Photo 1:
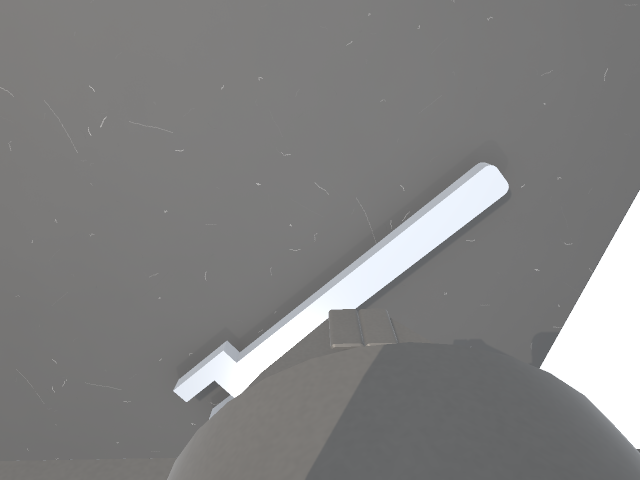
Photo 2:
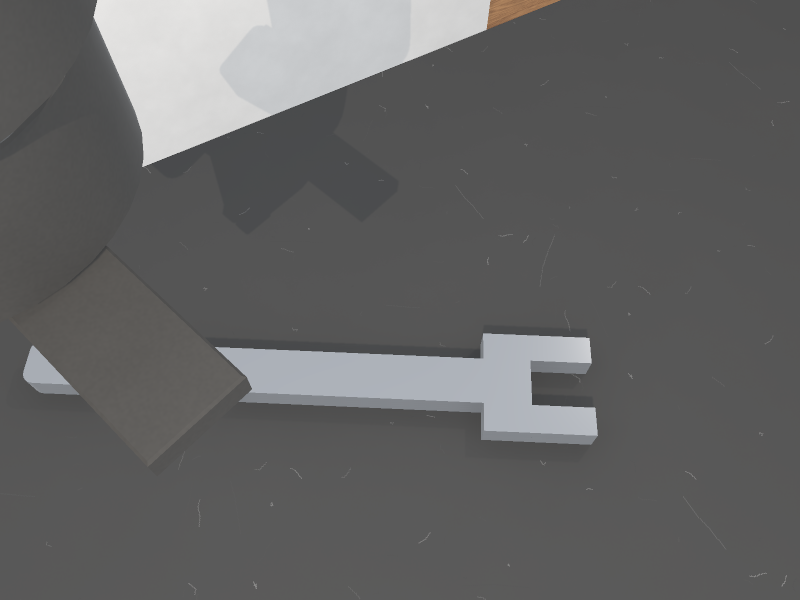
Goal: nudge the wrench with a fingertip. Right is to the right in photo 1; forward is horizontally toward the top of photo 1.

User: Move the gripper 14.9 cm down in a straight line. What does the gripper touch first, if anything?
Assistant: The table
